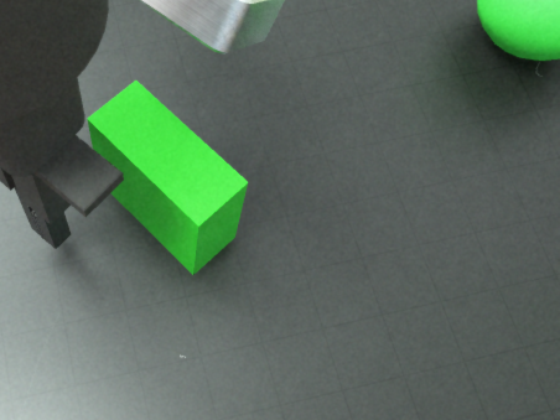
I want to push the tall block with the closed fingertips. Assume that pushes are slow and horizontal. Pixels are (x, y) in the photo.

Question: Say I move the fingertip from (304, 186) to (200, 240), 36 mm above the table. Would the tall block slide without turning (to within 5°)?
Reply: No.
